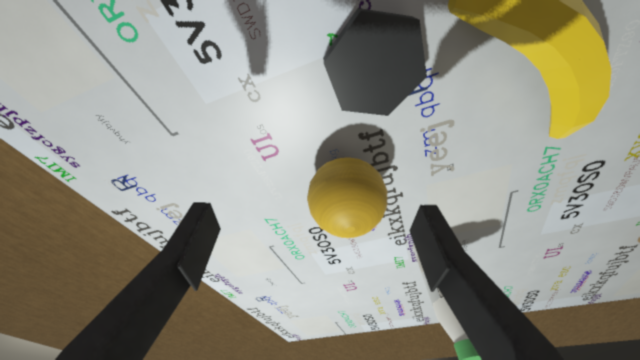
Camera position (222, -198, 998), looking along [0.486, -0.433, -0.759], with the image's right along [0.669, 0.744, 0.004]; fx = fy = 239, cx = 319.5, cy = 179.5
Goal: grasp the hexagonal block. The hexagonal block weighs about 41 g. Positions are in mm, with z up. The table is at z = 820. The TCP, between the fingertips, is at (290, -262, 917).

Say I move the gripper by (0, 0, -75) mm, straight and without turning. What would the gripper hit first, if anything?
Nothing

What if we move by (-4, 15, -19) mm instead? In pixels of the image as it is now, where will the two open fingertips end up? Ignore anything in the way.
(236, 172) and (425, 174)

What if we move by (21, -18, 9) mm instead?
(227, 261) and (408, 262)

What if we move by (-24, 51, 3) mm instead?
(233, 125) and (513, 130)

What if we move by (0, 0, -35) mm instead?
(234, 173) and (397, 175)

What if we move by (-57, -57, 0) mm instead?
(51, 210) and (256, 212)

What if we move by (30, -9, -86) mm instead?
(274, 161) and (391, 163)

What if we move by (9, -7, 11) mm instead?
(217, 247) and (416, 248)

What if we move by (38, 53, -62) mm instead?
(337, 140) and (482, 142)
